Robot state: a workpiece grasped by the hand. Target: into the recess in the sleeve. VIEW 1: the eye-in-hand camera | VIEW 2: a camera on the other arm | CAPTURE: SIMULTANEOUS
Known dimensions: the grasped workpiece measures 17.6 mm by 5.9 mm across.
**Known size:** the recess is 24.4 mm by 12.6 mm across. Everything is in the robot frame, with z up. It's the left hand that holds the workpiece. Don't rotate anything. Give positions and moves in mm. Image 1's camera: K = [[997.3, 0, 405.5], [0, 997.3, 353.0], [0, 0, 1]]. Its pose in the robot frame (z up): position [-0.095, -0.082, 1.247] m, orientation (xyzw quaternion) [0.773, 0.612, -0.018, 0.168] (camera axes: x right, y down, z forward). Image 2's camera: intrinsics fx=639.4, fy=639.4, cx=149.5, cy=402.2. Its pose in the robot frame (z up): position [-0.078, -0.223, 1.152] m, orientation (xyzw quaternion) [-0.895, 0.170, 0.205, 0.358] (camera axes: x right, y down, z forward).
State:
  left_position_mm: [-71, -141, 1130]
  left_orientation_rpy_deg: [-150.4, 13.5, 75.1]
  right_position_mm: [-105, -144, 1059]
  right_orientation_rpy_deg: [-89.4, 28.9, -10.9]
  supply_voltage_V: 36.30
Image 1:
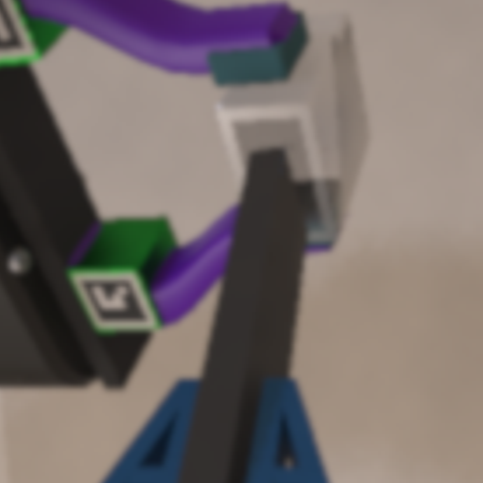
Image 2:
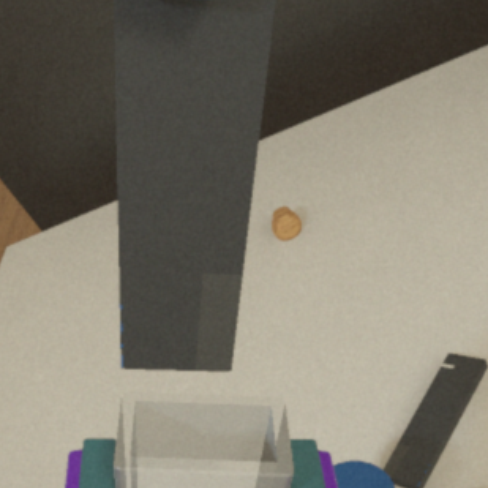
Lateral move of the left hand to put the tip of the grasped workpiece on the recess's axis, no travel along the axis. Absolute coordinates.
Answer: [-68, -146, 1128]

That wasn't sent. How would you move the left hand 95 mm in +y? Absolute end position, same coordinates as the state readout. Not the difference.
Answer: [-71, -46, 1130]
